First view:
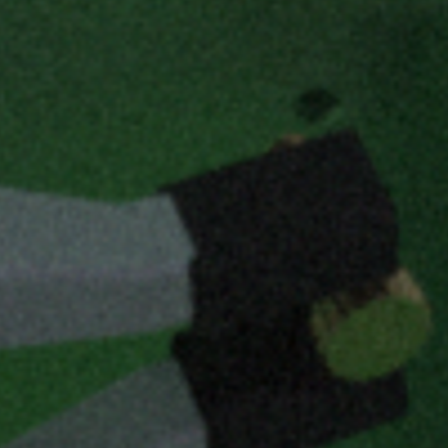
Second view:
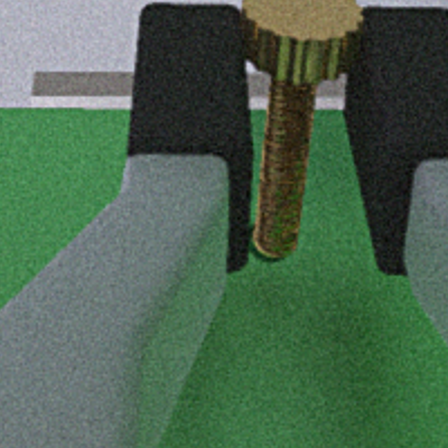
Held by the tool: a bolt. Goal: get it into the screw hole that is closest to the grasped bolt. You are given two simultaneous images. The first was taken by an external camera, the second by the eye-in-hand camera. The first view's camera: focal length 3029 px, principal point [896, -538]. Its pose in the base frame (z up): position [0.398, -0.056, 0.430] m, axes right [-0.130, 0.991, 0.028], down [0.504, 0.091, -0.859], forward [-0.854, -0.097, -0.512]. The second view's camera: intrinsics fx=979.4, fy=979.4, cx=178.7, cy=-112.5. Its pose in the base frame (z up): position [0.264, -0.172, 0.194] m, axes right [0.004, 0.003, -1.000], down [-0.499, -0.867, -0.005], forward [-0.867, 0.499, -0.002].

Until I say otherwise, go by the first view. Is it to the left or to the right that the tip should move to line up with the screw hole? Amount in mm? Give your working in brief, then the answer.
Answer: Tip at [286, 149], screw hole at [317, 108]
Gap along the axis ≈ 6.3 mm
Pushed straight in, it lands at [288, 111]
Its miss has a component of 29.4 px to the left
Scale that way ≈ 8.75 px/mm
Offset = 29.4 / 8.75 = 3.4 mm
Final answer: 3.4 mm right

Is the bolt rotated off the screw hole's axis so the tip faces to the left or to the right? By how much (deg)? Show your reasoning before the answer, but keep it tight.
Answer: Tip at [286, 149]
30 mm back along its center line: [376, 334]
If it were straight, that would be at [279, 347]
The difference has a component of 96.7 px to the right
At about 9.52 px/mm, that's 96.7 / 9.52 = 10.2 mm
Its rear end leans asin(10.2 / 30) = 20° that way, so its tip points to the left
Final answer: 20 degrees left

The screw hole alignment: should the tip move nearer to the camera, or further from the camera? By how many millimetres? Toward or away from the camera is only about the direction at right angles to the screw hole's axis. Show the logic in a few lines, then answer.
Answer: The first view: tip at [286, 149], screw hole at [317, 108]
The second view: tip at [275, 242], screw hole at [268, 239]
Let g be the gap along the axis, d the offset away from the first view's camera, and s the offset to the right in the first view
s ≈ -3.4 mm
In the first view it looks 4.5 mm out along the axis: 0.68 g + 0.74 d = 4.5
In the second view it looks 0.8 mm across the axis (right is positive): 0.99 d - 0.11 s = 0.8
Solving: g = 6.1 mm, d = 0.4 mm
Final answer: 0.4 mm nearer

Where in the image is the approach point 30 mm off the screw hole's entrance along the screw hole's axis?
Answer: [313, 299]

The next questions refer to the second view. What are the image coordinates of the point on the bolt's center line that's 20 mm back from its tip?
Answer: [292, 95]

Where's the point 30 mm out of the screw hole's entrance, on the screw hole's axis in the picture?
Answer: [289, 95]

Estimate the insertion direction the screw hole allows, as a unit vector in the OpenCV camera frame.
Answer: [0.00, 0.72, 0.70]

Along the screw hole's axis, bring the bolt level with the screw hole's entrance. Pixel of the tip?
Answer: [271, 267]

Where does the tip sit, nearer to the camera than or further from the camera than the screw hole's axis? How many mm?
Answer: 3.3 mm nearer

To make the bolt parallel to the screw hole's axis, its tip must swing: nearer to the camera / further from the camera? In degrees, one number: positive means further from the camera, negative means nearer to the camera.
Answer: 20

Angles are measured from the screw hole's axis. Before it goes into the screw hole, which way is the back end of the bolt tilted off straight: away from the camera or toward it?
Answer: The back end is tilted 20° away from the camera.

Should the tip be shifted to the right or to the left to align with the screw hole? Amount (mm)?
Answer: 0.8 mm left
